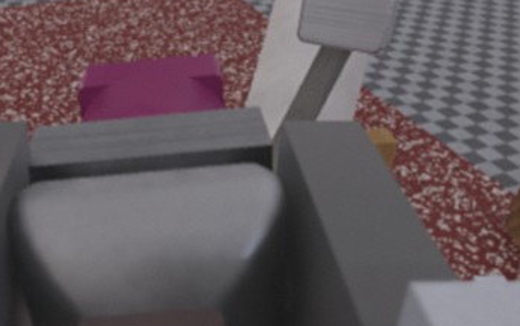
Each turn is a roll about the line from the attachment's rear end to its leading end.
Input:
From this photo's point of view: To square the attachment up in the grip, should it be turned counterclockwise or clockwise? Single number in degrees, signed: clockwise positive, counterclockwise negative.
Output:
+6
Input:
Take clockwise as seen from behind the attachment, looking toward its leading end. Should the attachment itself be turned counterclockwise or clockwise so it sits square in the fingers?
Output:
Clockwise
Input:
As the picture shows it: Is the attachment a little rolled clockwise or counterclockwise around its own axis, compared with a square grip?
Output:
Counterclockwise
